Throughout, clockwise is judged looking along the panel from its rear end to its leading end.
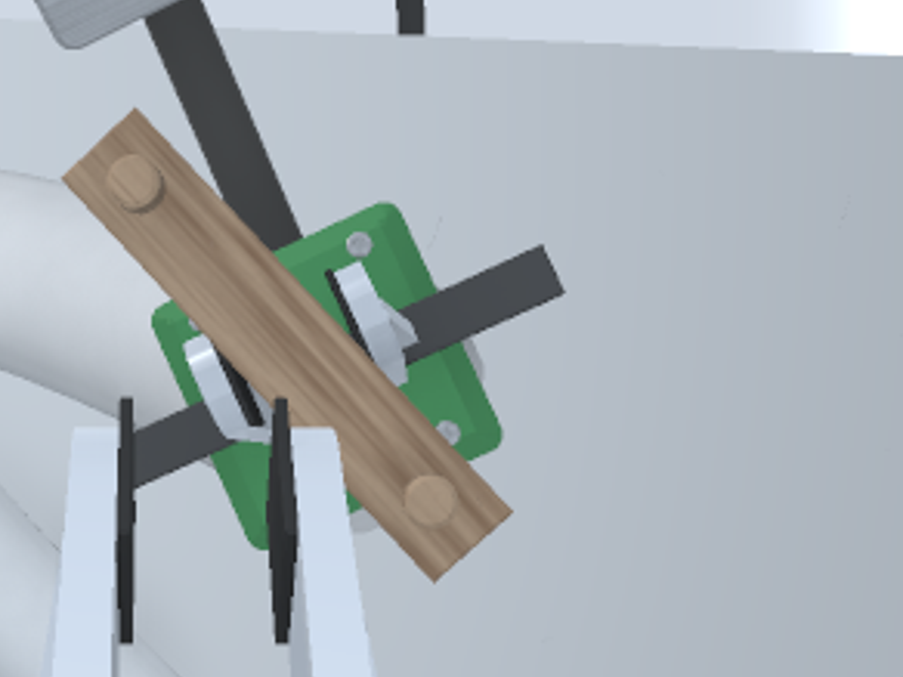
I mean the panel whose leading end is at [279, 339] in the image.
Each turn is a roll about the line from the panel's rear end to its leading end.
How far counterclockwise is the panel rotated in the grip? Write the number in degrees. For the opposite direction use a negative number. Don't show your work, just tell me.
-18
